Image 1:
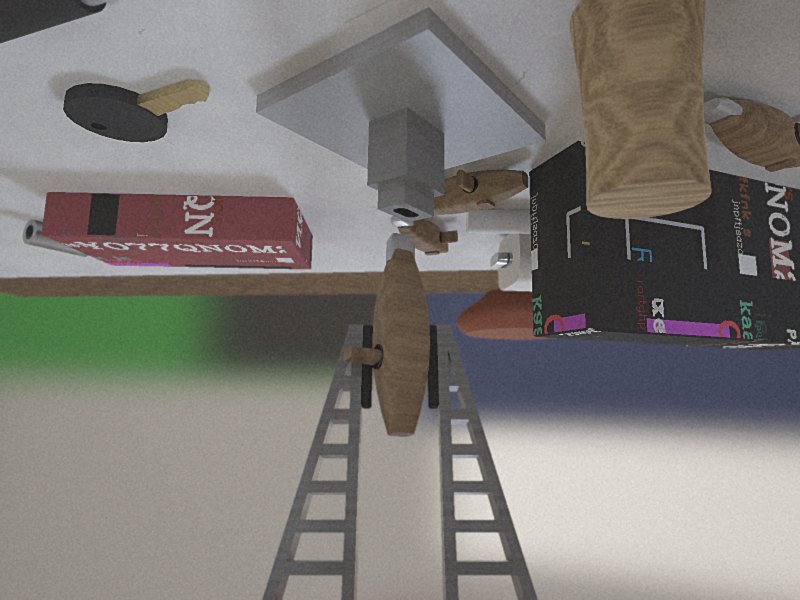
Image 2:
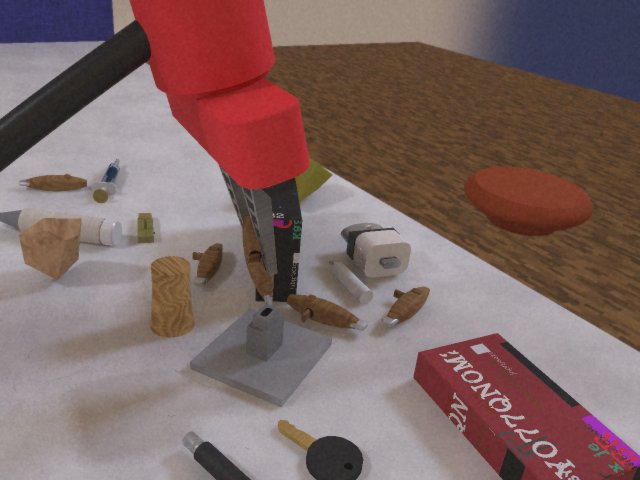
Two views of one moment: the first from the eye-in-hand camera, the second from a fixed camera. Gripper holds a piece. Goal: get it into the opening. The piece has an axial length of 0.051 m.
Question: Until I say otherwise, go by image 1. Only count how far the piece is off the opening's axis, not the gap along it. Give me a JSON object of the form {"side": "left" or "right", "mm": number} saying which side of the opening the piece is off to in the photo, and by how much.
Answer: {"side": "left", "mm": 1.3}
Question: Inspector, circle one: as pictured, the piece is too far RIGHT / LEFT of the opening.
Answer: Left
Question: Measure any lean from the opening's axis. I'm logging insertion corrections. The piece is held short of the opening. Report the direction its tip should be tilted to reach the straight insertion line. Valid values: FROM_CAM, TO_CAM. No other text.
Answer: TO_CAM
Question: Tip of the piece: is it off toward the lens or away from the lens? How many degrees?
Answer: Away from the lens, 15°
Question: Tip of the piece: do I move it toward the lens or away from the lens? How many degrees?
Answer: Toward the lens, 15°
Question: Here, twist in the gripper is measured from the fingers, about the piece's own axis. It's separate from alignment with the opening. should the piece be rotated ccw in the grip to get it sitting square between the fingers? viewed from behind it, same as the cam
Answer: yes
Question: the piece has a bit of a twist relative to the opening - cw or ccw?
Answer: ccw
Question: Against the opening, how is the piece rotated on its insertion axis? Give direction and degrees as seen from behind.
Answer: Anticlockwise 27°
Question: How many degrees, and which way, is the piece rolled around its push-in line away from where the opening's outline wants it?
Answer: 27° counterclockwise.
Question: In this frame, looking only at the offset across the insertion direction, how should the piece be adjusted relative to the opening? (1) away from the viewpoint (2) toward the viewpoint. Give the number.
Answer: 2
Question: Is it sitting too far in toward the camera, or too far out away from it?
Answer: Too far out away from it
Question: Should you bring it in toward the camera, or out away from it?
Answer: In toward the camera
